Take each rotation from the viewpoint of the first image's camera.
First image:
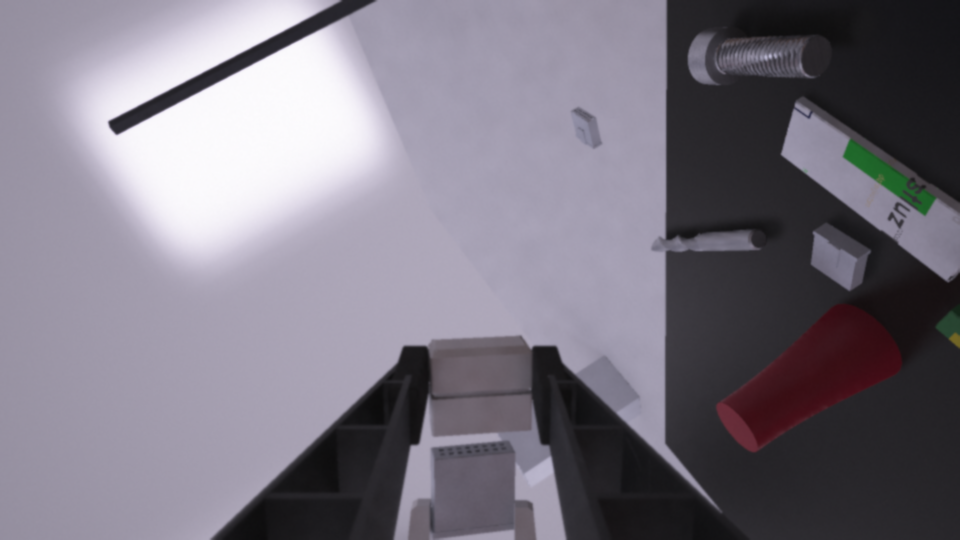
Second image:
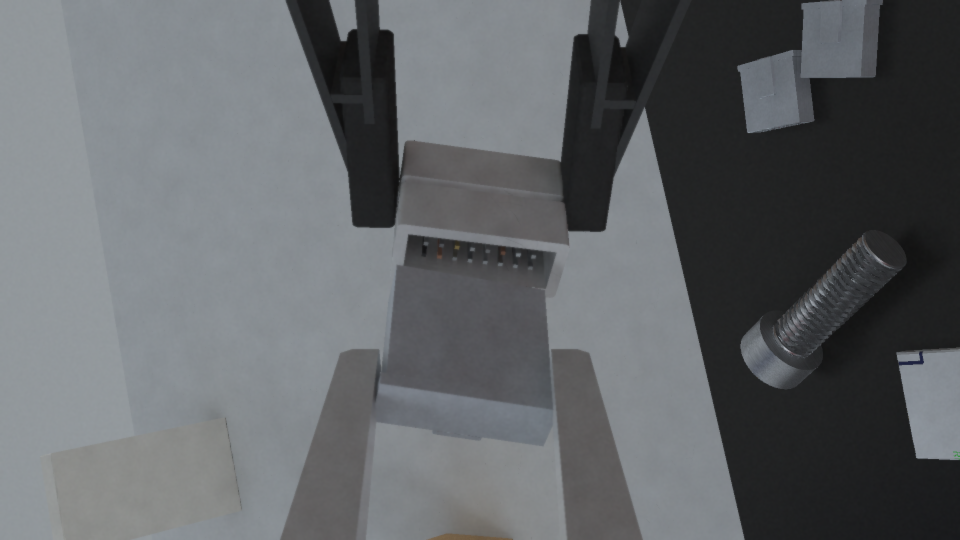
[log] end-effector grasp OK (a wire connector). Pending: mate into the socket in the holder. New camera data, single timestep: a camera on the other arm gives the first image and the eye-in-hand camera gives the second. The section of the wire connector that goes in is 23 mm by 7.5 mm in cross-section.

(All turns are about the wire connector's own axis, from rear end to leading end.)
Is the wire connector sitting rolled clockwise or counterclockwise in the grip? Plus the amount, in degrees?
counterclockwise, 13°
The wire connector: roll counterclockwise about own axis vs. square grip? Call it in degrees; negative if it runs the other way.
13
